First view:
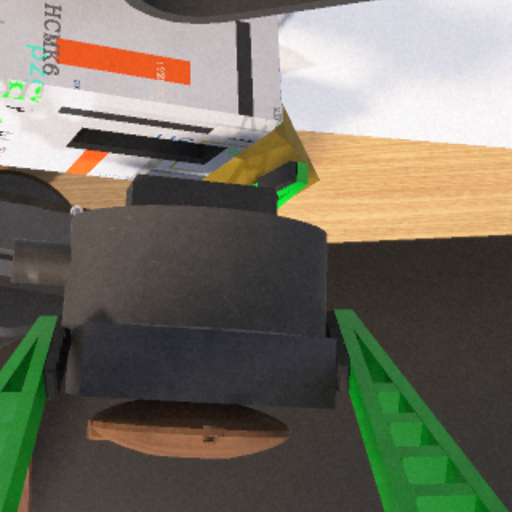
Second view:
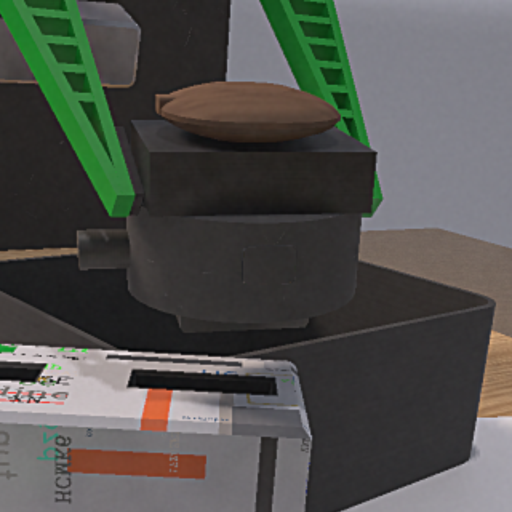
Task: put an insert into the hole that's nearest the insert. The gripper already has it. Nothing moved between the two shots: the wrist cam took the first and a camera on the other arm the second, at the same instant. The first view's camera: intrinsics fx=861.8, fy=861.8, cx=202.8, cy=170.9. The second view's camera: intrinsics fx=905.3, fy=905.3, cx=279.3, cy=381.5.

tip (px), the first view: (202, 185)
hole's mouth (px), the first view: (147, 147)
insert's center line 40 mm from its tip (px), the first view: (190, 400)
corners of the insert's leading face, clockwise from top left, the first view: (137, 173), (274, 187), (261, 196), (130, 183)
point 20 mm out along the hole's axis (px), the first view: (146, 243)
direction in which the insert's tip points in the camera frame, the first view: [0.05, -0.97, 0.24]
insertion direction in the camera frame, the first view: [-0.02, -0.95, 0.31]
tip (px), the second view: (241, 322)
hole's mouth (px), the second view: (203, 382)
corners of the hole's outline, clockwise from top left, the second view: (136, 370), (271, 378), (273, 394), (131, 386)
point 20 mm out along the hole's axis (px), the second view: (208, 289)
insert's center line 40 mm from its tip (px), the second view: (247, 135)
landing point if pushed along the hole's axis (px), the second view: (238, 367)
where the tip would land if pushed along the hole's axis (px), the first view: (201, 135)
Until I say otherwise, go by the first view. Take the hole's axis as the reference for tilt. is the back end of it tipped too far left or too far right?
left
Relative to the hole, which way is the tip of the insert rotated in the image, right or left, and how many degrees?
Right, 4 degrees
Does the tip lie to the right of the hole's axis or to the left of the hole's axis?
right
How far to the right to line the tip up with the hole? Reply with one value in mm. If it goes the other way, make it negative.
-10.8
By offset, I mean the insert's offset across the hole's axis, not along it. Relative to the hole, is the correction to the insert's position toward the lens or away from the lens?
Away from the lens
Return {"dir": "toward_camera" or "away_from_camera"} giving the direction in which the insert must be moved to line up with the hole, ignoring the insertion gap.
{"dir": "away_from_camera"}
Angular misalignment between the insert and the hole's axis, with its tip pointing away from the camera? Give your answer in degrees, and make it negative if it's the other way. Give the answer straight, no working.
-4
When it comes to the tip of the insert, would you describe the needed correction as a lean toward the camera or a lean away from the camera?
Away
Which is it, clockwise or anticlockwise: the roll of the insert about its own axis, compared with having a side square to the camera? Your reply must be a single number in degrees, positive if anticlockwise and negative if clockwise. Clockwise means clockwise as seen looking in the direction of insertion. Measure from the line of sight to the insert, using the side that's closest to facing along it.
-12
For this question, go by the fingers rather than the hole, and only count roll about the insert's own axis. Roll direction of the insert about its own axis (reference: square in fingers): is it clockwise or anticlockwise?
clockwise
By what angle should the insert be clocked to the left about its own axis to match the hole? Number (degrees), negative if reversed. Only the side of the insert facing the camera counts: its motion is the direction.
-11
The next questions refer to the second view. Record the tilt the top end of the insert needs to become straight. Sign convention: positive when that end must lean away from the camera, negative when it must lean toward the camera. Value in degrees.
5°
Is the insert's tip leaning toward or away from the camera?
It's leaning away from the camera.
